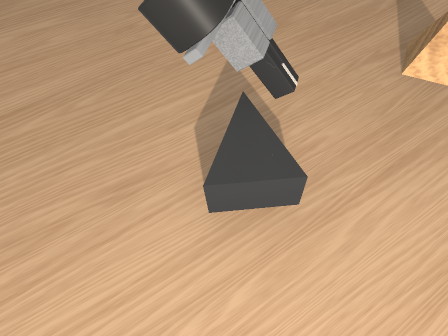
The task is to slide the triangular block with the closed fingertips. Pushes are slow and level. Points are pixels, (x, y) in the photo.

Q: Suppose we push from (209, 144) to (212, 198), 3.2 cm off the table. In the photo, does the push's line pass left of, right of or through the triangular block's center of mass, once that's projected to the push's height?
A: Left of it

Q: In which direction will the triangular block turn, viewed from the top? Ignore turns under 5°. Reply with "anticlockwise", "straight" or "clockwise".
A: anticlockwise
